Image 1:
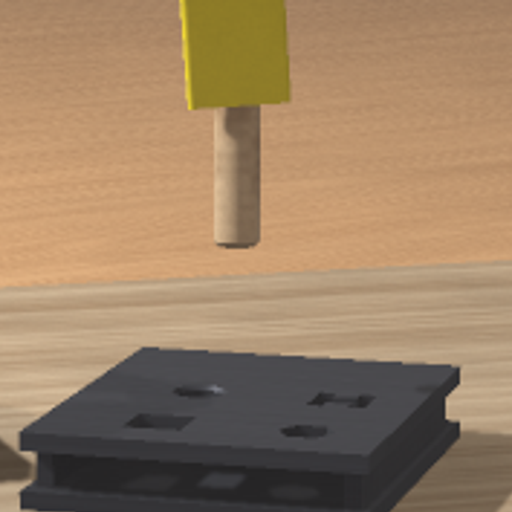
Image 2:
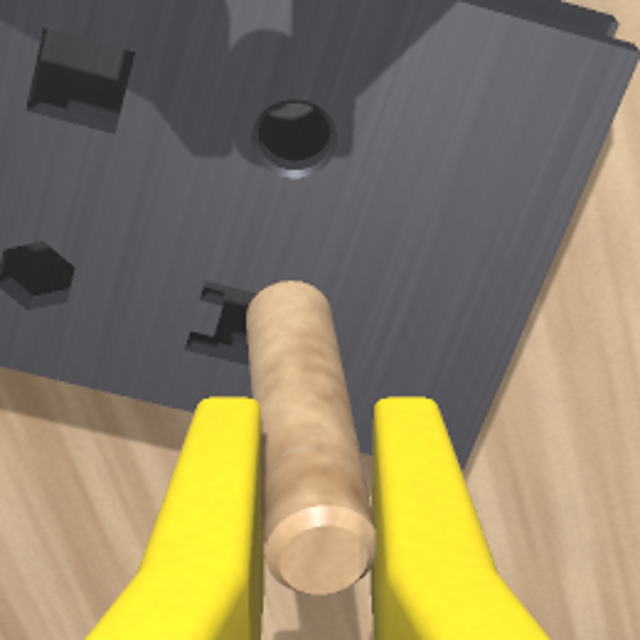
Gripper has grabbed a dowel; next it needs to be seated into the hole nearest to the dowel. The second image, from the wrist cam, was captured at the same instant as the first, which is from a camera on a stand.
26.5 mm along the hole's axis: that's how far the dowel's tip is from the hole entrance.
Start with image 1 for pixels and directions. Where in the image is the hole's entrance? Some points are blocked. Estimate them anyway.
x=199, y=391

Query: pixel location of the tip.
x=236, y=246

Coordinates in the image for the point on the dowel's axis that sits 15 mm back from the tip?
x=237, y=162

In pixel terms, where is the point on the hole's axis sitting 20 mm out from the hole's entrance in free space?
x=199, y=282

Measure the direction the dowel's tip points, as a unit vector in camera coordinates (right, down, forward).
[0.00, 0.98, 0.20]

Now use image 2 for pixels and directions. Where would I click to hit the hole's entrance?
x=294, y=139

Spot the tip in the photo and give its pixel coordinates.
x=288, y=312

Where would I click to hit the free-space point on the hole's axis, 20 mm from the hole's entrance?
x=290, y=220

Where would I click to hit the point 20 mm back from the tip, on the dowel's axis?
x=307, y=445

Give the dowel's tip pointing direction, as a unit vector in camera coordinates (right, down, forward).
[-0.10, -0.39, 0.92]

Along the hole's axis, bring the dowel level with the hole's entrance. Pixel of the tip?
x=293, y=191

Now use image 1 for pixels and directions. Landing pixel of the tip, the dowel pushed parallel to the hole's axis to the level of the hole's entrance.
x=236, y=391

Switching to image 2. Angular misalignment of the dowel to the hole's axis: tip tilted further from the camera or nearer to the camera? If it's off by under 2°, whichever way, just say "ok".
ok

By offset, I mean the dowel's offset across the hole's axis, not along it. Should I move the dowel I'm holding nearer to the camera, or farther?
I should move it nearer.

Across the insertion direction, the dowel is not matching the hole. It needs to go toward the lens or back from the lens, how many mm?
Toward the lens, 6.7 mm.

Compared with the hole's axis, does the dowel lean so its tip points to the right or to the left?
left

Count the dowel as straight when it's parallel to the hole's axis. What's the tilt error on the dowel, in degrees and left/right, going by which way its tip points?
6° left
